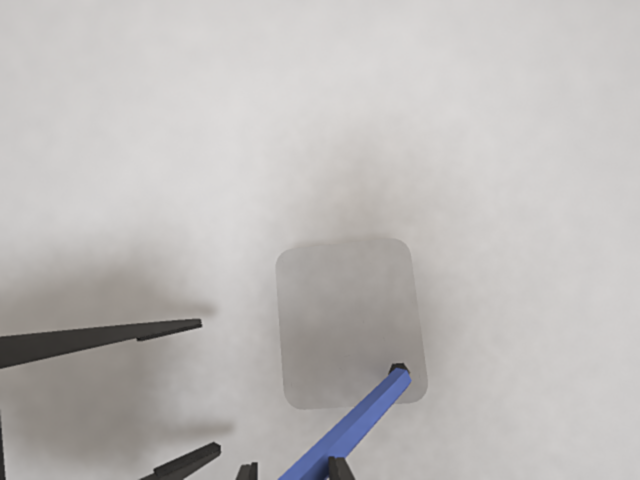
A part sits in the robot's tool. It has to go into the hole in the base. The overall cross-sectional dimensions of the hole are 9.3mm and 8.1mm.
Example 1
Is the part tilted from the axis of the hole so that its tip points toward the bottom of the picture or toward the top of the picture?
up

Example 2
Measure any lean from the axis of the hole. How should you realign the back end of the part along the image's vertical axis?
Tilt it up

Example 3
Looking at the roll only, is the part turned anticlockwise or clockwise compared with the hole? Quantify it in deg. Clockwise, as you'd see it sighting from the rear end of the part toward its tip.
8 degrees clockwise

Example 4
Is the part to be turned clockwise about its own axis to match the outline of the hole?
no

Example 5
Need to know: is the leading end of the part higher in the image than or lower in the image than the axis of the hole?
lower

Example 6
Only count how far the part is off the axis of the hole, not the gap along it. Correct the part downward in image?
No

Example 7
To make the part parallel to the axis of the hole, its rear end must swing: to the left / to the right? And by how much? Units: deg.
27 degrees right

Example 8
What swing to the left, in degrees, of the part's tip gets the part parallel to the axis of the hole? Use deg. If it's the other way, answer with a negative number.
27

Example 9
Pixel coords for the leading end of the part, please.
(401, 378)

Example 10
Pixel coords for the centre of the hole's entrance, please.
(399, 373)

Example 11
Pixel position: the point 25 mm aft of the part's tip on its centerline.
(375, 405)

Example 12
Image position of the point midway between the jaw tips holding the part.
(293, 472)

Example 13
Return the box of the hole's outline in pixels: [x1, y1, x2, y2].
[388, 362, 409, 383]

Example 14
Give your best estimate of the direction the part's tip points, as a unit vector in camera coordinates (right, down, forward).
[0.55, -0.05, 0.83]

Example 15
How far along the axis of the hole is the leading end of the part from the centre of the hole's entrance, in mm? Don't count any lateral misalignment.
Can't tell exactly from nearly end-on: roughly 0 to 10 mm. A side view would help.

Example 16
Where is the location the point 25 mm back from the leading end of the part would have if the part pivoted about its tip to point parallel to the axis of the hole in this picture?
(409, 394)

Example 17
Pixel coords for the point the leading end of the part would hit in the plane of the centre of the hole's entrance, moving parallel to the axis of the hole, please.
(400, 376)
